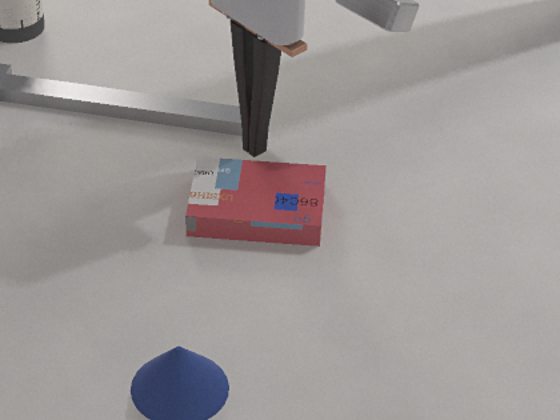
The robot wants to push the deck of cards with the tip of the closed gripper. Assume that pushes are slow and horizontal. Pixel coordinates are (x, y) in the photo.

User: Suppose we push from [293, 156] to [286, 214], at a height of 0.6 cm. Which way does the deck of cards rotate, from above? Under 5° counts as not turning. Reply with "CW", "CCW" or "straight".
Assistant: CW
